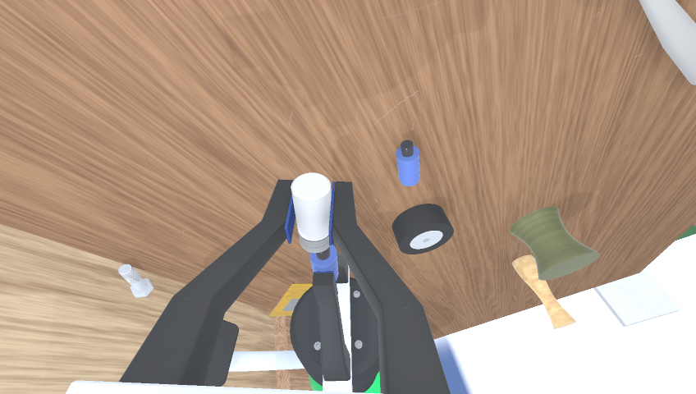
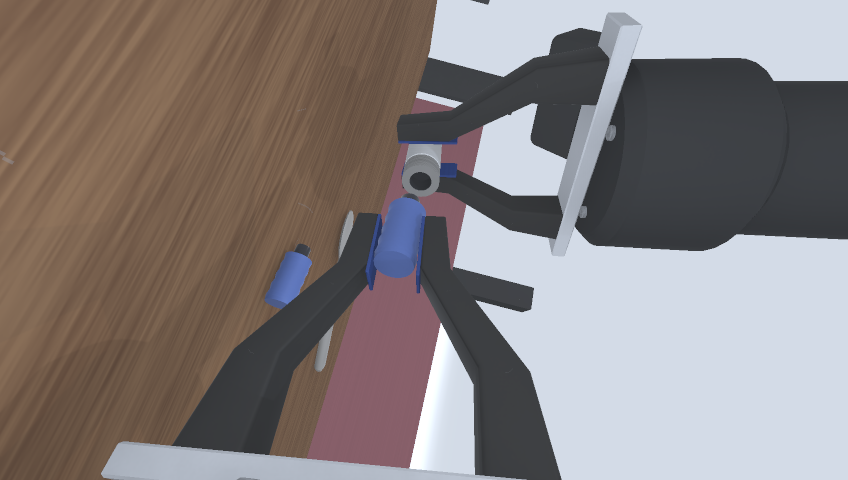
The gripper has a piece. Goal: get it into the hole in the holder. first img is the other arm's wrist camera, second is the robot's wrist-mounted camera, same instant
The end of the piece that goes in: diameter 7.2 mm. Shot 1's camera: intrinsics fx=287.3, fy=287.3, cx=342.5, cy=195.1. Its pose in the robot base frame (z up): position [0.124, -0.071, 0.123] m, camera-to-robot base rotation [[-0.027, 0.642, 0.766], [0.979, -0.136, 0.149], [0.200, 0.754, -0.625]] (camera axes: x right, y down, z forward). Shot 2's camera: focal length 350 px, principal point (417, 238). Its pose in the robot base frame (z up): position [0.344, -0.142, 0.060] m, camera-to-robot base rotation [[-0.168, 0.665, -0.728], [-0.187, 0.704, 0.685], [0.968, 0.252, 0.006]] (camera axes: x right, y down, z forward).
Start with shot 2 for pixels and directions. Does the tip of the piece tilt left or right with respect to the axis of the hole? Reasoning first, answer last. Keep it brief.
Tip at (410, 200)
30 mm back along its center line: (394, 262)
If it were straight, that would be at (400, 261)
The difference has a component of 5.8 px left
At about 3.31 px/mm, that's 5.8 / 3.31 = 1.8 mm
Its back end leans asin(1.8 / 30) = 3° that way, so its tip points right
Final answer: right

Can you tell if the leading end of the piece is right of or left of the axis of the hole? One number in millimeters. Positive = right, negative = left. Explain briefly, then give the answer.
Tip at (410, 200), hole at (420, 181)
Gap along the axis ≈ 9.4 mm
Pushed straight in, it lands at (412, 185)
Its miss has a component of 7.1 px left
Scale that way ≈ 2.63 px/mm
Offset = 7.1 / 2.63 = 2.7 mm
Final answer: -2.7

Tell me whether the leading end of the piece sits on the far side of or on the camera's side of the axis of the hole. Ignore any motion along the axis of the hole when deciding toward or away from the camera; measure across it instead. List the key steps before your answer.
Shot 2: tip at (410, 200), hole at (420, 181)
Shot 1: tip at (322, 246), hole at (316, 239)
Let g be the gap along the axis, d the offset away from shot 2's camera, and s the offset to the right in shot 2
s ≈ -2.7 mm
In shot 2 it looks 7.3 mm out along the axis: 0.56 g + 0.83 d + 0.01 s = 7.3
In shot 1 it looks 2.5 mm across the axis (right is positive): 1.0 d = 2.5
Solving: g = 9.4 mm, d = 2.5 mm
Final answer: far side
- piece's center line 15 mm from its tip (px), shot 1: (324, 261)
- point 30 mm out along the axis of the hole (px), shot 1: (319, 274)
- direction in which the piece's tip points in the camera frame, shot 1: [-0.02, -0.66, -0.75]
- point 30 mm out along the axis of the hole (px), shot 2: (413, 235)
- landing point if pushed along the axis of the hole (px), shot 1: (321, 233)

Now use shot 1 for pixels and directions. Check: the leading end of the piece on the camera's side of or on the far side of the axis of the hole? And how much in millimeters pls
2.7 mm to the far side

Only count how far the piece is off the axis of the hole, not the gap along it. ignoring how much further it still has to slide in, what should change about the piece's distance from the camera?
make it closer
